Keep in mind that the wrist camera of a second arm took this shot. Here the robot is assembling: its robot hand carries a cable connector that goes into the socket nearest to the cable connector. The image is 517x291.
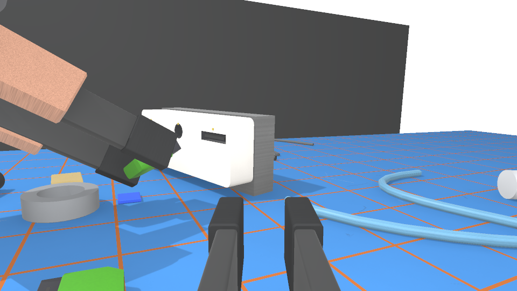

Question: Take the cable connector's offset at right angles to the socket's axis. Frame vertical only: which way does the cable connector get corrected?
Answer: Toward the top
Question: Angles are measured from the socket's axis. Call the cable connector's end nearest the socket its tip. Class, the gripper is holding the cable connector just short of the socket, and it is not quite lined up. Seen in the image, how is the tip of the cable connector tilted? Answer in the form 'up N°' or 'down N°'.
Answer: up 17.5°
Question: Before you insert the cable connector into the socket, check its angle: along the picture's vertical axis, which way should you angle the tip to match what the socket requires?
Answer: Down
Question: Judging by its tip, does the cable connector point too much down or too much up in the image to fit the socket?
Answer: up
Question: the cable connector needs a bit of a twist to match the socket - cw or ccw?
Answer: cw
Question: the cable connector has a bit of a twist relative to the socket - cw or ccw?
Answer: ccw
